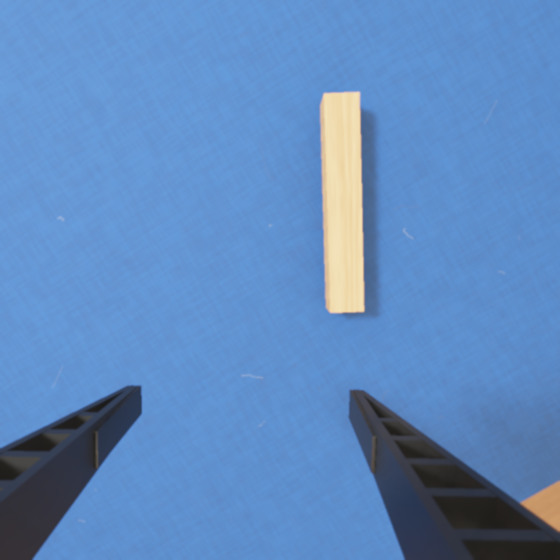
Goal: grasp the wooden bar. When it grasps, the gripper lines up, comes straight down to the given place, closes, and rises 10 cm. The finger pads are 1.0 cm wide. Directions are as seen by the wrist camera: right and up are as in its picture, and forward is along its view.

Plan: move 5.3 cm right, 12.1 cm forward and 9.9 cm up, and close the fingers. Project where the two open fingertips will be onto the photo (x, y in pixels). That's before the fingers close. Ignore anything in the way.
(289, 188) and (399, 191)

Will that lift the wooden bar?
Yes

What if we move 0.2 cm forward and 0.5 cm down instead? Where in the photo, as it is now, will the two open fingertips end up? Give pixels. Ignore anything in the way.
(143, 411) and (348, 415)

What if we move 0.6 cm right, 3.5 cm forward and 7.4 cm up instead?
(182, 203) and (348, 206)

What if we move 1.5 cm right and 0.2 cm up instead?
(185, 394) and (392, 398)

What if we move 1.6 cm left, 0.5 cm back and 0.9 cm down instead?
(89, 430) and (304, 434)
